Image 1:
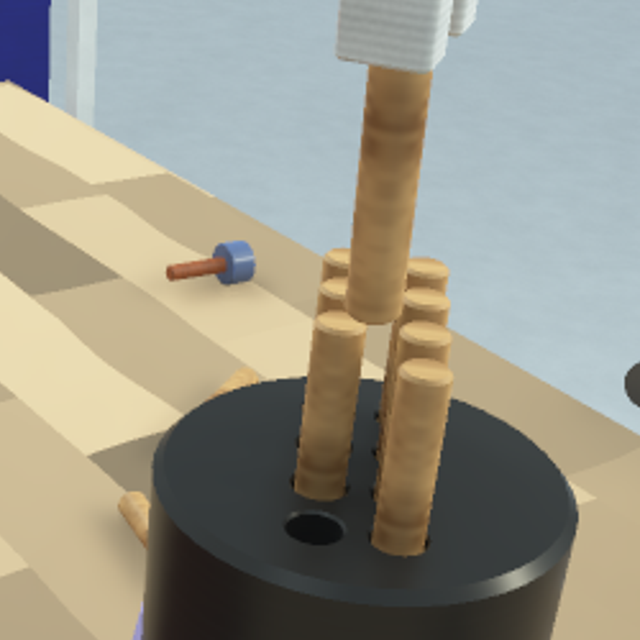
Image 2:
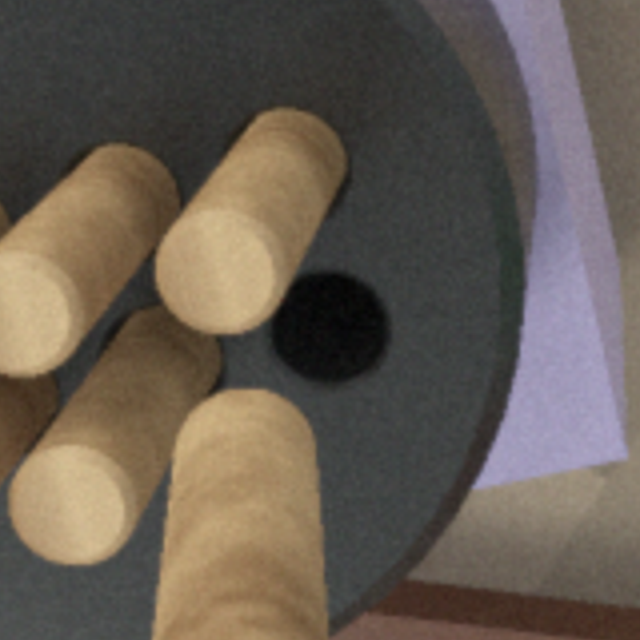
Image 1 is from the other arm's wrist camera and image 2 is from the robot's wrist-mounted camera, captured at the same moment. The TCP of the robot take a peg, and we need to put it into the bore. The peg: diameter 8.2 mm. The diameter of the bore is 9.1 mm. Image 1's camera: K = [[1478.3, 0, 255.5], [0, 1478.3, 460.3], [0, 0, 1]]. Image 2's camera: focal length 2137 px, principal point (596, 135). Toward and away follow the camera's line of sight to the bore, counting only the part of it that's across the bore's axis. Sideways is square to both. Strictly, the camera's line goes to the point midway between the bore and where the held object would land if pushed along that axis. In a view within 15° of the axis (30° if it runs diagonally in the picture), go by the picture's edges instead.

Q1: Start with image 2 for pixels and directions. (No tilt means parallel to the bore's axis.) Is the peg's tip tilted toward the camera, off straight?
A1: No.

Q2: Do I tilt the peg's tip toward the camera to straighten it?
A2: Yes.

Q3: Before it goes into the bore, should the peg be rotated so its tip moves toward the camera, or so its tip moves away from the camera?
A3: It should be rotated so its tip moves toward the camera.

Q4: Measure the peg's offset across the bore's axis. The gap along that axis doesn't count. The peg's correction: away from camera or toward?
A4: Away from the camera.

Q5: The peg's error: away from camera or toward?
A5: Toward the camera.

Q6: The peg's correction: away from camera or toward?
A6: Away from the camera.

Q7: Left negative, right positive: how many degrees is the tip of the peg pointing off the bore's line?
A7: -8°

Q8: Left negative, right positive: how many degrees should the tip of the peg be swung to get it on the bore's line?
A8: 8°

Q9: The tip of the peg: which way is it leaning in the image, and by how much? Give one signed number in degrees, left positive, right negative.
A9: 8°

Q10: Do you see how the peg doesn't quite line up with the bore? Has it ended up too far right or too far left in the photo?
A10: It's ended up too far left.

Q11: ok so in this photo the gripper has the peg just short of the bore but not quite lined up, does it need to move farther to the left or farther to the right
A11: farther to the right

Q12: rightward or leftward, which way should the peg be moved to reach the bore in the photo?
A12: rightward
